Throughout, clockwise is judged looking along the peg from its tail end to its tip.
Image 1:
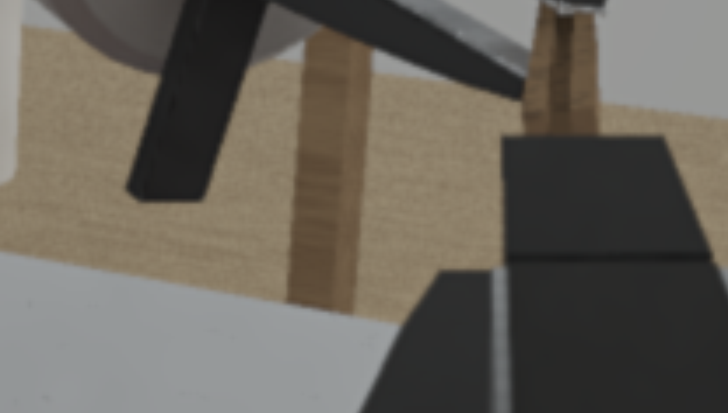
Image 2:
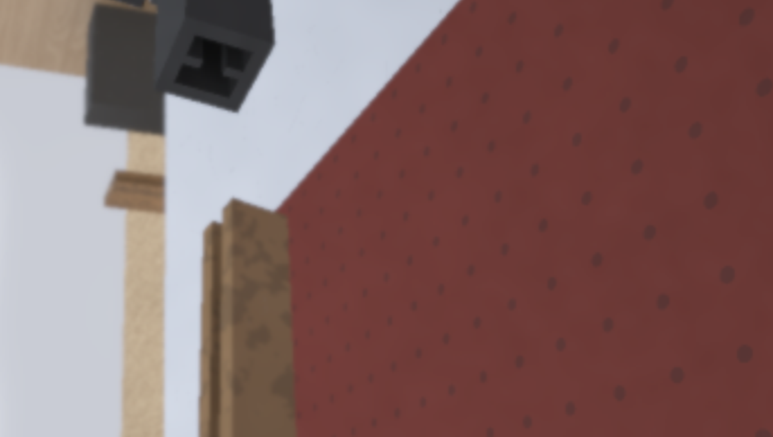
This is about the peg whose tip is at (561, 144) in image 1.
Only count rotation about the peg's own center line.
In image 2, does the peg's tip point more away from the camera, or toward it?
Away
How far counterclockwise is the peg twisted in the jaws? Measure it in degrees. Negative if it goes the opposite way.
-26
